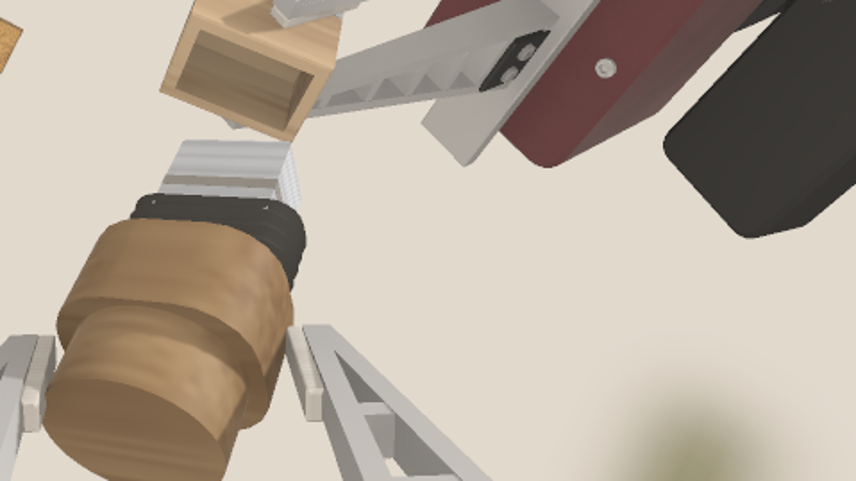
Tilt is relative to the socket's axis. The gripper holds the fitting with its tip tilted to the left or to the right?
The tip is tilted to the right.

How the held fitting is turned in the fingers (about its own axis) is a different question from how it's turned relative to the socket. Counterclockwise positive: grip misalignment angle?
+13°

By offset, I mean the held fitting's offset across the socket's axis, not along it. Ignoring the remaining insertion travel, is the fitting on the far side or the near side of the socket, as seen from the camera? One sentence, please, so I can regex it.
It is on the far side.

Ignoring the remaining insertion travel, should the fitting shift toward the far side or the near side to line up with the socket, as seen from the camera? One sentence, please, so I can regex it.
It should shift toward the near side.

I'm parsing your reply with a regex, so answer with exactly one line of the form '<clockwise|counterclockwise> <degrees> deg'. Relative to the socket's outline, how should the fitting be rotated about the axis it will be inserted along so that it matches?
clockwise 32 deg

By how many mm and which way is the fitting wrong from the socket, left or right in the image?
4 mm right

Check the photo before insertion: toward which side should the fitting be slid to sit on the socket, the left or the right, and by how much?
The left, 4 mm
